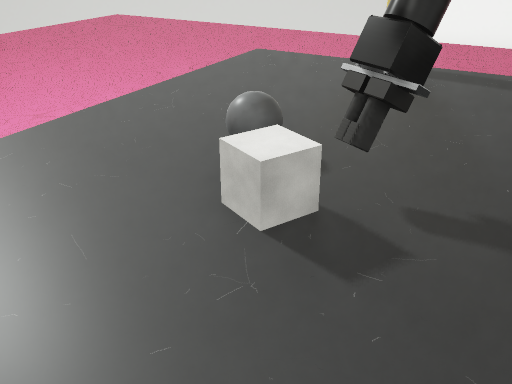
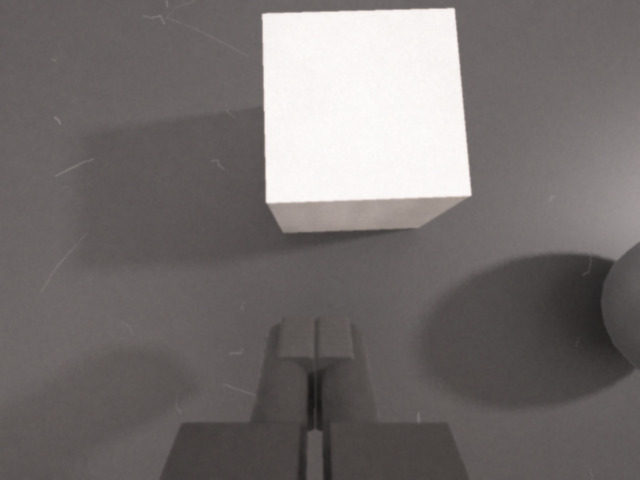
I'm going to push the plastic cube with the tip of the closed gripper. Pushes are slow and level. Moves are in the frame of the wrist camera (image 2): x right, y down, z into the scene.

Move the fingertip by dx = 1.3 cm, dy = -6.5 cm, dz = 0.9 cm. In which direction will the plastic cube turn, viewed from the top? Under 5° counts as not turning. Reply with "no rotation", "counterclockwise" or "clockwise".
no rotation
